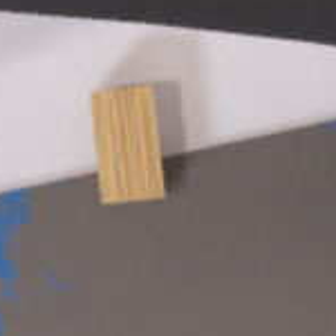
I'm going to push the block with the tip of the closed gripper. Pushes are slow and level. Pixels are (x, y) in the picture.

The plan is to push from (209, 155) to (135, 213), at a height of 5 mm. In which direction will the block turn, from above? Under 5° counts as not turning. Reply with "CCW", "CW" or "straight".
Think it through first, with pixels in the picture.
In the picture, it goes mostly left.
The center of mass is at (126, 145).
The push's line passes below the center of mass.
Pushing left, below the center of mass, turns it clockwise.
Answer: CW
